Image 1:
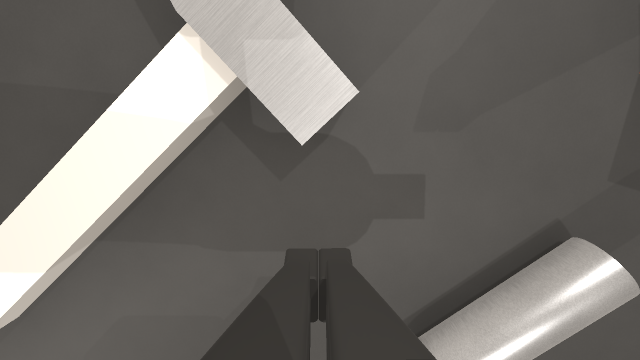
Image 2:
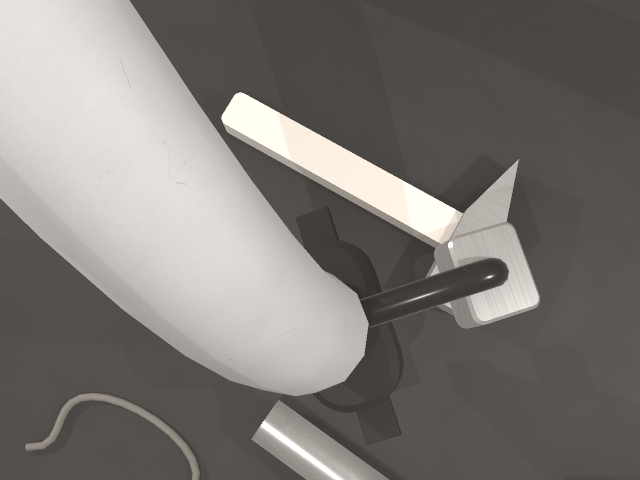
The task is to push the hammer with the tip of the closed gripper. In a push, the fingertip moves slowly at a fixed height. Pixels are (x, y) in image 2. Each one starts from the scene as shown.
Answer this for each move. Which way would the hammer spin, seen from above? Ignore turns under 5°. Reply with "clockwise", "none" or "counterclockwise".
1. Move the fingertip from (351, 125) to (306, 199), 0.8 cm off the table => counterclockwise
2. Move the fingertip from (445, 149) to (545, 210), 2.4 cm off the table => clockwise
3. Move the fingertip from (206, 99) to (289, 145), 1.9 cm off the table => none
